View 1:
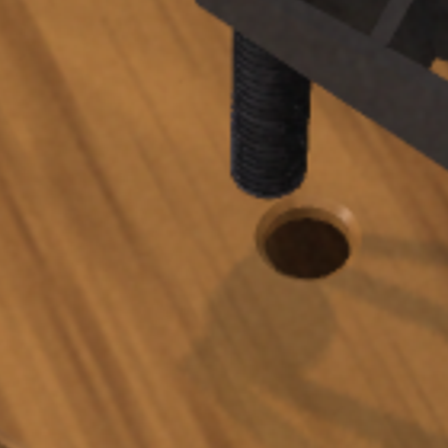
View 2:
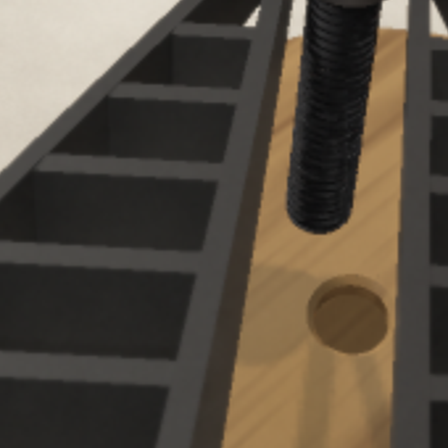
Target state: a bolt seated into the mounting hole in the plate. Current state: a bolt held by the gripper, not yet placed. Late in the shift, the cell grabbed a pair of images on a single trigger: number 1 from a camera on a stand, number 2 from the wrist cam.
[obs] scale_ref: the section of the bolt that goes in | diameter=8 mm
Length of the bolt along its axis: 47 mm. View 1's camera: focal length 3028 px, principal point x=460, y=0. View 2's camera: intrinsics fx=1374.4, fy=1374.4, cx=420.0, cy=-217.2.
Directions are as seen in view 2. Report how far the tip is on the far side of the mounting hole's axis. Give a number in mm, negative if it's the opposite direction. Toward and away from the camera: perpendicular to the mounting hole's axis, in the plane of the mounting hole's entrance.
2.1
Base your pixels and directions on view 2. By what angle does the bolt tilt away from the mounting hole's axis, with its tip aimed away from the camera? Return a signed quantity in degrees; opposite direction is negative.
0
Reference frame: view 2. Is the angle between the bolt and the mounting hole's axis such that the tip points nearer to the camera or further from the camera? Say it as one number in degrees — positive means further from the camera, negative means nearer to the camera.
0
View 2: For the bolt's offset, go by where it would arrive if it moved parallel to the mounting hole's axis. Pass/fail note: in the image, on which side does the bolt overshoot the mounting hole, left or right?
Left
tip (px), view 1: x=268, y=170
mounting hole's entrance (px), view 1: x=308, y=237
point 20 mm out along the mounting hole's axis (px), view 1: x=314, y=120
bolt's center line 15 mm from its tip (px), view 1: x=271, y=76
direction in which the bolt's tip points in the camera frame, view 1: [-0.07, 0.65, 0.76]
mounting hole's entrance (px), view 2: x=352, y=314
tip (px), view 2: x=318, y=207
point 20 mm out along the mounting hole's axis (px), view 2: x=368, y=214
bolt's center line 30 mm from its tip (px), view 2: x=340, y=29
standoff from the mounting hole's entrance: 17.2 mm
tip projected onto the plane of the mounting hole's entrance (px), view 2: x=307, y=293
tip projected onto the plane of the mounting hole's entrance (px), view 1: x=264, y=269
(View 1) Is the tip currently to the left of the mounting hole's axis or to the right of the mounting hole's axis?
left
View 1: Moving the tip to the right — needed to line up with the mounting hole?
yes
